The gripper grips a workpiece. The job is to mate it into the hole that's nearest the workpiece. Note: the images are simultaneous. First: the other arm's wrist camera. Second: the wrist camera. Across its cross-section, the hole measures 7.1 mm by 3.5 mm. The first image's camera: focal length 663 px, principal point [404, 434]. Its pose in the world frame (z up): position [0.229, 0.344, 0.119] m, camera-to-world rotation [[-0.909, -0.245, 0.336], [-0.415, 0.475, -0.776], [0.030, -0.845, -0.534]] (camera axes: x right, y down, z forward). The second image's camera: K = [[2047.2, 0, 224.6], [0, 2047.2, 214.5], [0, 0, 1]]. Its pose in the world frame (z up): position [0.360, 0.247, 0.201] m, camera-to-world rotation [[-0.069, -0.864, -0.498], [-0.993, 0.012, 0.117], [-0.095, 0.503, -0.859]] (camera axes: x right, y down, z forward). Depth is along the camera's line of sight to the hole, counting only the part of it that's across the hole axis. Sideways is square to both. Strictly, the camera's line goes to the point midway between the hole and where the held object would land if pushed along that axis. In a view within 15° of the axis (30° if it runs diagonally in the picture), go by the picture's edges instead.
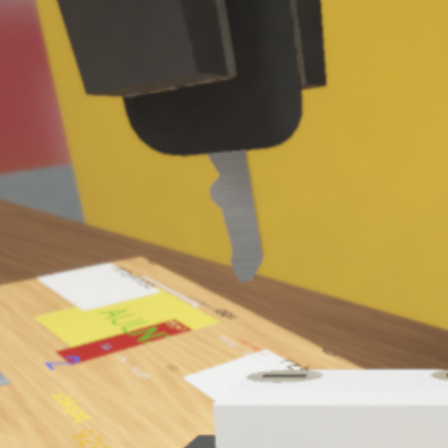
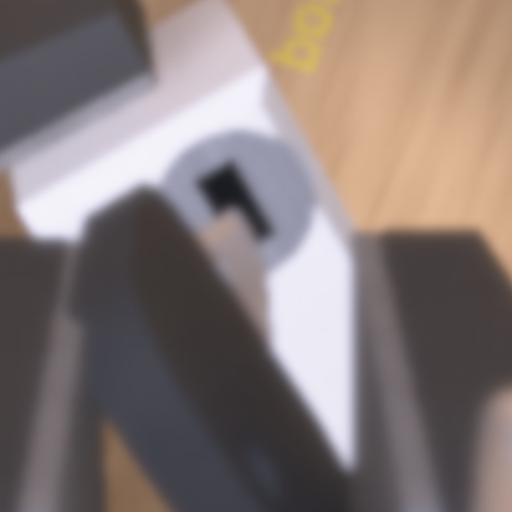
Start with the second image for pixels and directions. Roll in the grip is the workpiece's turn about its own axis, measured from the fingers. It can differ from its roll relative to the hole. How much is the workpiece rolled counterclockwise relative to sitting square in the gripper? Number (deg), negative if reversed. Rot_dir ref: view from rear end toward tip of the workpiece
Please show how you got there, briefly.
Across its tip, its midline runs from [208, 239] to [242, 219]
Square in the fingers, that would run from [205, 230] to [245, 229]
So it's rolled about 31° counterclockwise
Answer: 31
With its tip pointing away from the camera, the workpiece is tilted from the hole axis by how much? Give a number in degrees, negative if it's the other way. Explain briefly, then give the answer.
Tip at [225, 229]
30 mm back along its center line: [230, 422]
If it were straight, that would be at [313, 428]
The difference has a component of 36.5 px towards the camera
At about 16.72 px/mm, that's 36.5 / 16.72 = 2.2 mm
Its rear end leans asin(2.2 / 30) = 4° that way, so its tip points away from the camera
Answer: 4
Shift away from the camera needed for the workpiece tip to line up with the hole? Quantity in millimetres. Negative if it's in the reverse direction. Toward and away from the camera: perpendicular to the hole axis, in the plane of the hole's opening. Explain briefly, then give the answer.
The second image: tip at [225, 229], hole at [235, 207]
The first image: tip at [246, 279], hole at [285, 375]
Let g be the gap along the axis, d the offset away from the second image's camera, and s the offset to the right in the second image
s ≈ -1.3 mm
In the second image it looks 1.1 mm out along the axis: 0.38 g + 0.93 d + 0.01 s = 1.1
In the first image it looks 14.9 mm out along the axis: 0.99 g - 0.05 d + 0.16 s = 14.9
Solving: g = 15.0 mm, d = -4.9 mm
Answer: 4.9
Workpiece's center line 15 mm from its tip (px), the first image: [228, 176]
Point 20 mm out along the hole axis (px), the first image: [278, 247]
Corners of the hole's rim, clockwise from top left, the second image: [192, 180], [233, 157], [277, 233], [237, 256]
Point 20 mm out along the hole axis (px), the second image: [284, 311]
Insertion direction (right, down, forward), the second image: [-0.15, -0.35, 0.93]
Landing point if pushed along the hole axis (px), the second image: [193, 157]
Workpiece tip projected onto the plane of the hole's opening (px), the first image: [252, 376]
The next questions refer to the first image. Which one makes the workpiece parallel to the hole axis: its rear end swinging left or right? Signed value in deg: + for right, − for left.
6
